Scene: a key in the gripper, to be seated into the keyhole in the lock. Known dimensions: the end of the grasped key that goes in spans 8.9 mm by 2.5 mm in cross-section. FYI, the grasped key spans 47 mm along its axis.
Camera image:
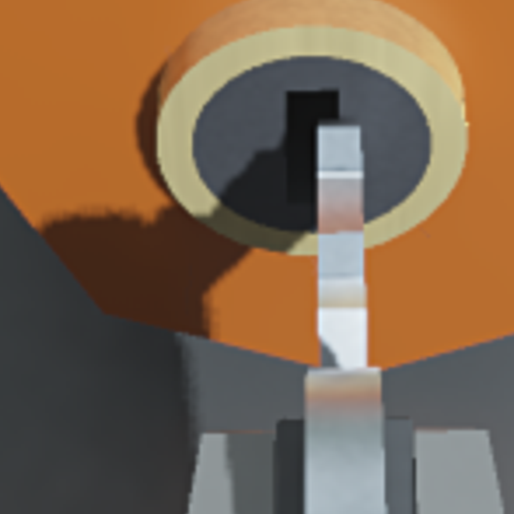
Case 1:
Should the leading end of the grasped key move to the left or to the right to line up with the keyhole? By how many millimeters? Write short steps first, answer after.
Tip at [339, 137], keyhole at [312, 149]
Gap along the axis ≈ 0.2 mm
Pushed straight in, it lands at [339, 135]
Its miss has a component of 27.3 px to the right
Scale that way ≈ 16.25 px/mm
Offset = 27.3 / 16.25 = 1.7 mm
Final answer: 1.7 mm left
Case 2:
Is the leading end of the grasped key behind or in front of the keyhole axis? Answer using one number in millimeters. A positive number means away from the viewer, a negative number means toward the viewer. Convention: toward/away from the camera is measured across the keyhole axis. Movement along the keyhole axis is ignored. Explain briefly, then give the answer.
Tip at [339, 137], keyhole at [312, 149]
Gap along the axis ≈ 0.2 mm
Pushed straight in, it lands at [339, 135]
Its miss has a component of 13.0 px toward the viewer
Scale that way ≈ 12.02 px/mm
Offset = 13.0 / 12.02 = 1.1 mm
Final answer: -1.1
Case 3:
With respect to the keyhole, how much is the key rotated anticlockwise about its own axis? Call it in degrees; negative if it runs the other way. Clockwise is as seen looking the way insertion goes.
1
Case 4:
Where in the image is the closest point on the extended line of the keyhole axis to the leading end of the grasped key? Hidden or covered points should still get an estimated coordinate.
[312, 151]
